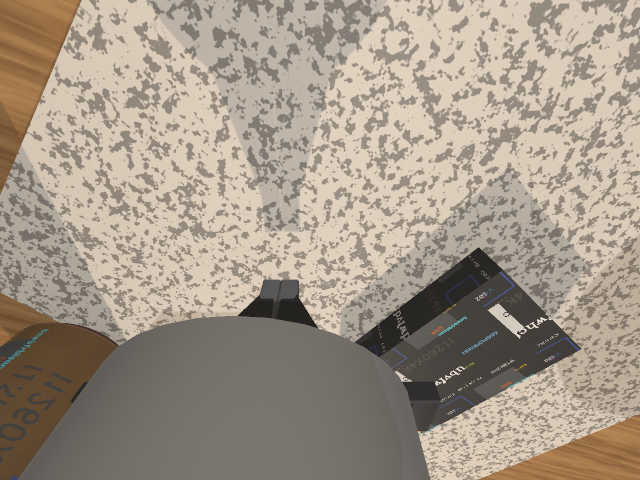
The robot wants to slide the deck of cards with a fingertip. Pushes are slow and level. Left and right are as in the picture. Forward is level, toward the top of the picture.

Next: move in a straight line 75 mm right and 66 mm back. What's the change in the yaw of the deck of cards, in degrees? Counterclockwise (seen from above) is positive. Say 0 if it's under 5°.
36
